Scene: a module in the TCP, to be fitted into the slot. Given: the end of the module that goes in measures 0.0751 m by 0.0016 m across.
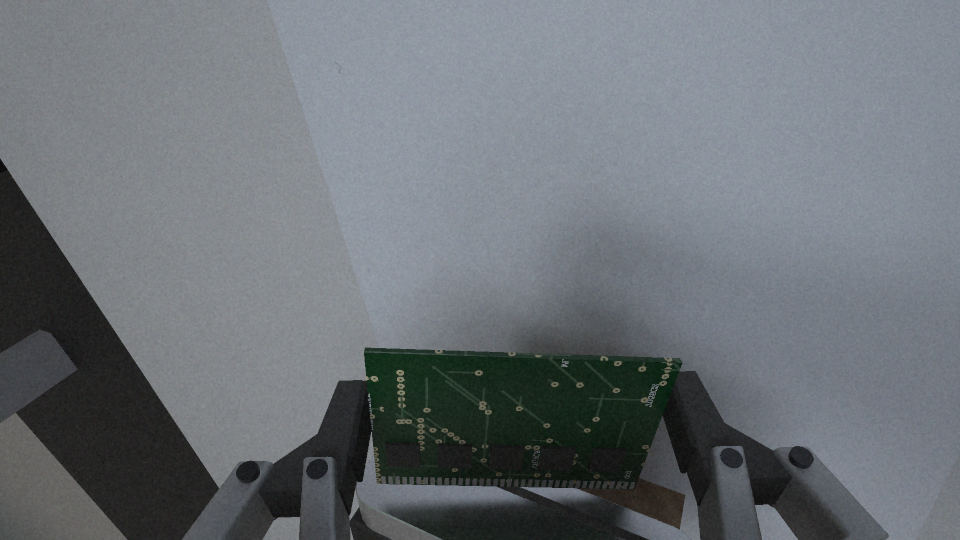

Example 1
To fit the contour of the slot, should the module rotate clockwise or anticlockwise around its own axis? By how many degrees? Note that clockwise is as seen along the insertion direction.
25 degrees clockwise
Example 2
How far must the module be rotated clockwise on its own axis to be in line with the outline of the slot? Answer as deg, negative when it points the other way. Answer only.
25
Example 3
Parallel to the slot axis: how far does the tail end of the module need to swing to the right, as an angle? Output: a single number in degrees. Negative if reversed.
-3
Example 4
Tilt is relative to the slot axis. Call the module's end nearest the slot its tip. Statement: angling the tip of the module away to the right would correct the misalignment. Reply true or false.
true
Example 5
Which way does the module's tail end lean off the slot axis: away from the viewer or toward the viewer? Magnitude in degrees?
1 degree away
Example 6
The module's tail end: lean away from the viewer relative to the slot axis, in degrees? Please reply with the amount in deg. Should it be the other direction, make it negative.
1
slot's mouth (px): (541, 500)
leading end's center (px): (506, 484)
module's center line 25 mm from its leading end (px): (514, 429)
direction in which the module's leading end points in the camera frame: [-0.06, 0.81, 0.58]
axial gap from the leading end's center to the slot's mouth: 5 mm
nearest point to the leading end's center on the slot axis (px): (542, 491)
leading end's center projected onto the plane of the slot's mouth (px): (506, 494)
